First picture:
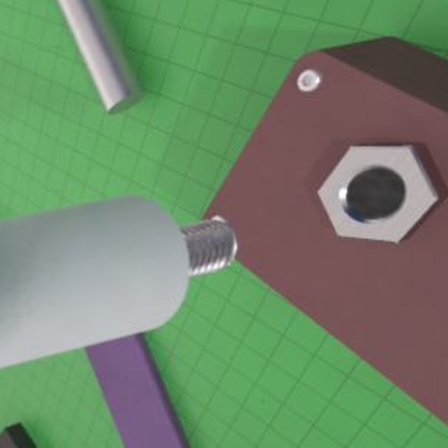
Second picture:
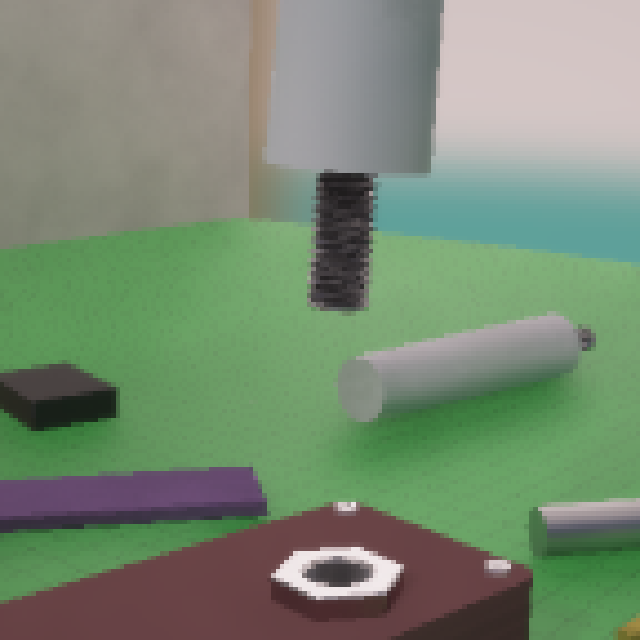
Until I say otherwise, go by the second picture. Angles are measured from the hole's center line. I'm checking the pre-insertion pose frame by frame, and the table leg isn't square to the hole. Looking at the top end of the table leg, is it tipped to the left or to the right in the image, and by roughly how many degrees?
To the right, about 3°
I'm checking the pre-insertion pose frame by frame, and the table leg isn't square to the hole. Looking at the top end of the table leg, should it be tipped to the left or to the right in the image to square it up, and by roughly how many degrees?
To the left, about 3°
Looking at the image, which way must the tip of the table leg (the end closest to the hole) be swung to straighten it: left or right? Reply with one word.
right
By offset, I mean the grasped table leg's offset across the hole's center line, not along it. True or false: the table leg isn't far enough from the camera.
False
